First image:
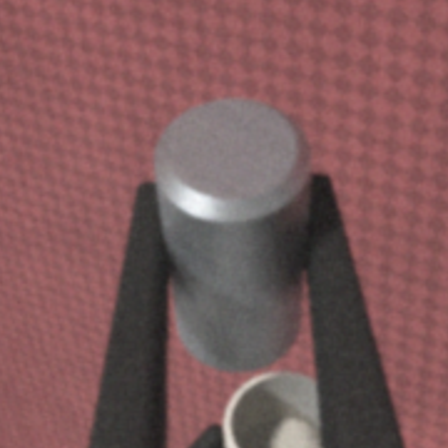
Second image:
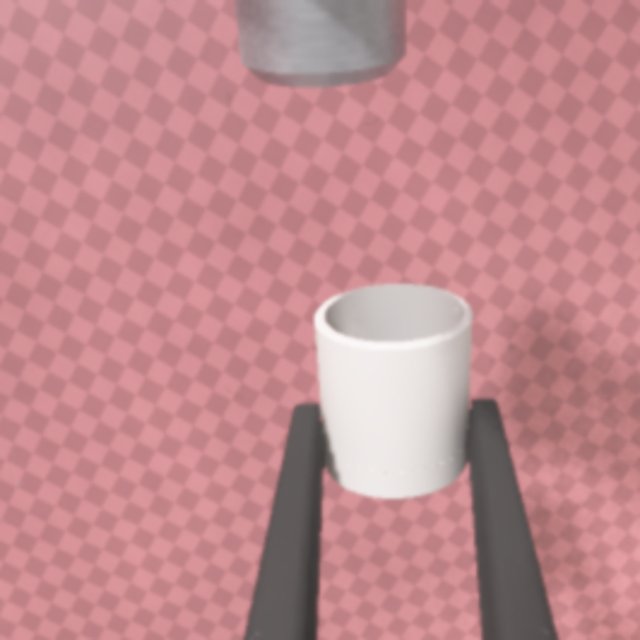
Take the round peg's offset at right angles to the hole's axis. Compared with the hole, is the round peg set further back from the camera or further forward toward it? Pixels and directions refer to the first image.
Further back
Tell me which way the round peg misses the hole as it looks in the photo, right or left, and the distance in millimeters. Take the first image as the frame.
Left, 8.5 millimeters
